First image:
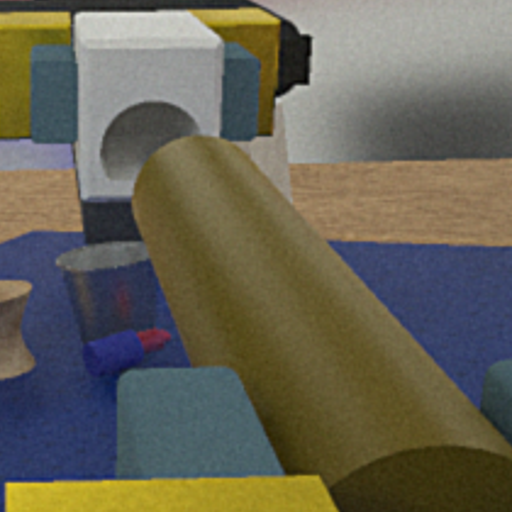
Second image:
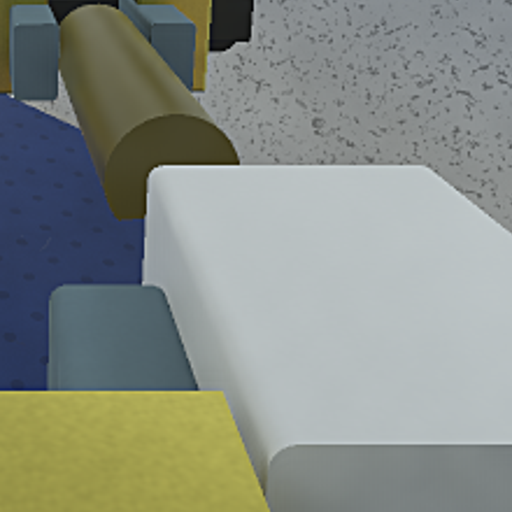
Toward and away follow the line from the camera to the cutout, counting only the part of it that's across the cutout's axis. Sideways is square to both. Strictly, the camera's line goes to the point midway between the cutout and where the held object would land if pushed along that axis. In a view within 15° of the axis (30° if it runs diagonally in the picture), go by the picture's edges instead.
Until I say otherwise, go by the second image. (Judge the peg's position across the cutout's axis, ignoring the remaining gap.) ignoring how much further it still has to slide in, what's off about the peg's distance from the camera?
it's too close

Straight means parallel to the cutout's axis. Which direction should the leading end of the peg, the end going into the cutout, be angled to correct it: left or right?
left
